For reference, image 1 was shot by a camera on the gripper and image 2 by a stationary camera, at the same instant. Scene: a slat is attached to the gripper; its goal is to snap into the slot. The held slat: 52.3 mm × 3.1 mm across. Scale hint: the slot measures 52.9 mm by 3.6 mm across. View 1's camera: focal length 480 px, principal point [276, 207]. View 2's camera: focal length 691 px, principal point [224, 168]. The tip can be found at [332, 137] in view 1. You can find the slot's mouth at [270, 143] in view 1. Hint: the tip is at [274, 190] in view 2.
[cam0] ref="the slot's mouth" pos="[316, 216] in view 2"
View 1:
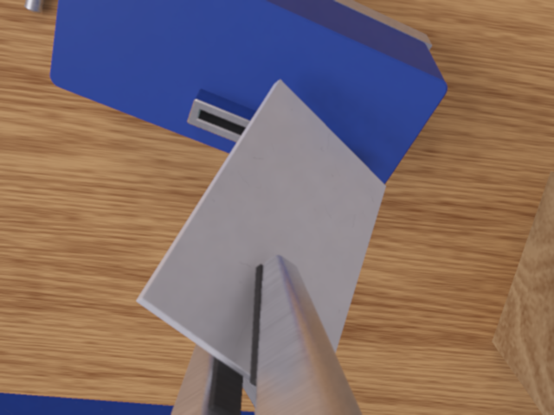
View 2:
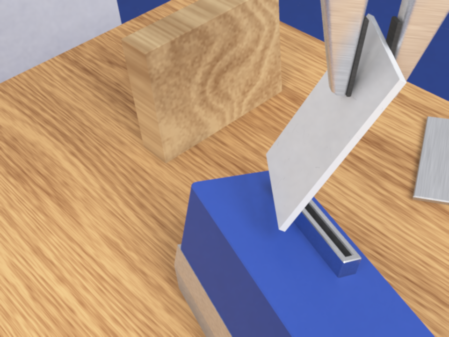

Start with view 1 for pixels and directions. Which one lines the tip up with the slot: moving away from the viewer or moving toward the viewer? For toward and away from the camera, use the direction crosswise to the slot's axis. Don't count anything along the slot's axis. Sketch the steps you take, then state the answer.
View 1: tip at [332, 137], slot at [270, 143]
View 2: tip at [274, 190], slot at [316, 216]
Let g be the gap along the axis, d the offset away from view 1's camera, and s the offset to the right in view 1
s ≈ 21.0 mm
In view 1 it looks -6.0 mm out along the axis: 0.49 g + 0.86 d - 0.11 s = -6.0
In view 2 it looks 5.4 mm out along the axis: 0.8 g + 0.53 d + 0.28 s = 5.4
Solving: g = 3.6 mm, d = -6.3 mm
Answer: Away

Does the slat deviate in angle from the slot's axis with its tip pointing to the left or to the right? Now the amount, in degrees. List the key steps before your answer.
Tip at [332, 137]
50 mm back along its center line: [282, 250]
If it were straight, that would be at [335, 231]
The difference has a component of 50.1 px to the left
At about 3.85 px/mm, that's 50.1 / 3.85 = 13.0 mm
Its rear end leans asin(13.0 / 50) = 15° that way, so its tip points to the right
Answer: 15° right

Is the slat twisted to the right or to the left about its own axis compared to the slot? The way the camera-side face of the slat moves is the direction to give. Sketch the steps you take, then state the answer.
Across its tip, its midline runs from [277, 81] to [382, 187]
Matched to the slot, that would run from [263, 100] to [401, 173]
So it's rolled about 21° to the right
Answer: Right

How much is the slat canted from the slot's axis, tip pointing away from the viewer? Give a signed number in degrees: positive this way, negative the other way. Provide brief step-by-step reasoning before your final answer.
Tip at [332, 137]
50 mm back along its center line: [282, 250]
If it were straight, that would be at [335, 231]
The difference has a component of 30.8 px away from the viewer
At about 2.92 px/mm, that's 30.8 / 2.92 = 10.5 mm
Its rear end leans asin(10.5 / 50) = 12° that way, so its tip points toward the viewer
Answer: -12

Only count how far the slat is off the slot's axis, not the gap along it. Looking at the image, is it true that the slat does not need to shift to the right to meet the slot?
Yes

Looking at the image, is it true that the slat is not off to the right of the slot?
No
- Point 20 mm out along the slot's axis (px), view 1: [264, 174]
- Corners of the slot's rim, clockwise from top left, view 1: [200, 110], [341, 166], [336, 174], [197, 119]
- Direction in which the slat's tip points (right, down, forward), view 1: [0.35, -0.71, 0.62]
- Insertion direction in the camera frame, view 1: [0.08, -0.59, 0.80]
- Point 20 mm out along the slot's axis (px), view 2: [327, 181]
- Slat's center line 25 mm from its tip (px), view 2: [304, 151]
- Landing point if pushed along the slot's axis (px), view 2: [273, 196]
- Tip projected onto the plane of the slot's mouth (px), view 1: [332, 131]

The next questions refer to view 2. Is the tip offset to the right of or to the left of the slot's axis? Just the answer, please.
Left

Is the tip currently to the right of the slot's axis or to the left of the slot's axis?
Left
